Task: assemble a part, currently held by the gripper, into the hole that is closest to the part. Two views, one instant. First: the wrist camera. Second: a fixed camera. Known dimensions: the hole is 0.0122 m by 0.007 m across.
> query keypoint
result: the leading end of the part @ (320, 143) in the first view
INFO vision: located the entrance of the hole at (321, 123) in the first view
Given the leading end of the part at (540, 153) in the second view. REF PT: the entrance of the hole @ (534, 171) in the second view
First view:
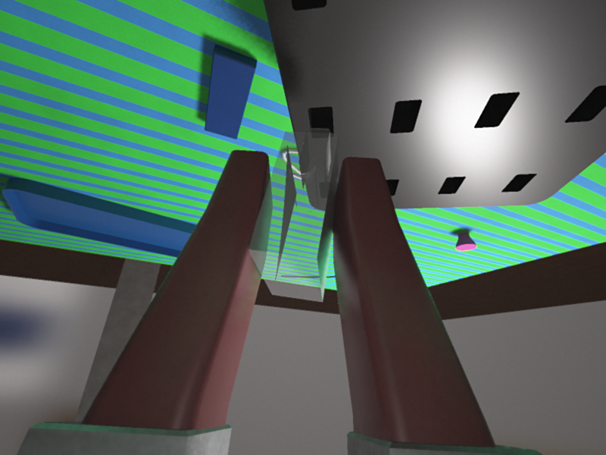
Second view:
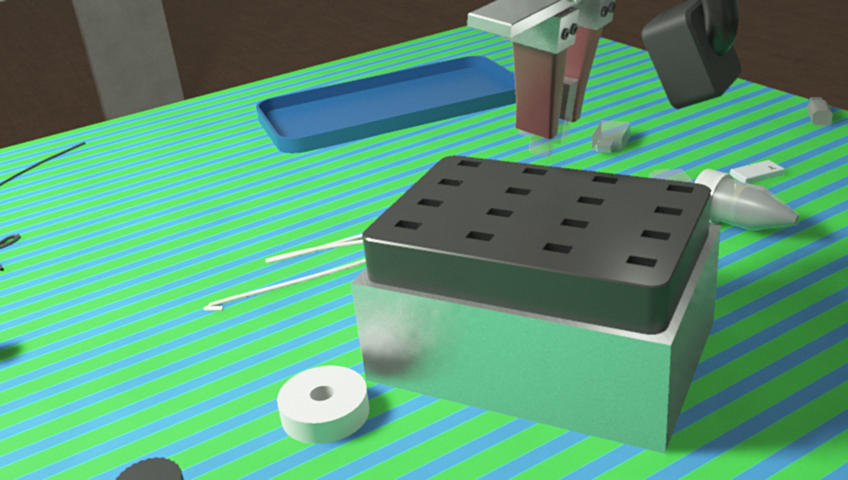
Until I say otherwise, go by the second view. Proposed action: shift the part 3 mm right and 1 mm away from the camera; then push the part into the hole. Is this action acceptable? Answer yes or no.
No. That move goes the wrong way. Swing the part's rear end 9.8° left and 3.8° toward the camera, pivoting on its tip. Shift the part 3 mm left and 1 mm away from the camera. Then push it straight in.
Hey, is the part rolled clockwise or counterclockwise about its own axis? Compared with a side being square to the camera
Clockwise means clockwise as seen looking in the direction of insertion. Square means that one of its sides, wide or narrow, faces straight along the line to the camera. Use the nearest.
Clockwise
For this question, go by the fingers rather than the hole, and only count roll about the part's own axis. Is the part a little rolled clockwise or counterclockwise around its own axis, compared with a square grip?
Counterclockwise
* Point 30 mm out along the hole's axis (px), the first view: (319, 213)
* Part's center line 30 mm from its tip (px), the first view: (299, 238)
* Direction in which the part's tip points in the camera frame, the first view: [0.18, -0.84, 0.52]
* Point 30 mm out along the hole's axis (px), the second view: (533, 116)
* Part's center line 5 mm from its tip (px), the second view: (542, 144)
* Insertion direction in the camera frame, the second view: [0.09, 0.87, 0.48]
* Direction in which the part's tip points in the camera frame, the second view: [-0.09, 0.89, 0.44]
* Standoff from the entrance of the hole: 11 mm
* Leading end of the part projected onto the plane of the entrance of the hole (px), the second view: (541, 172)
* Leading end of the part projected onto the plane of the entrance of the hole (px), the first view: (320, 114)
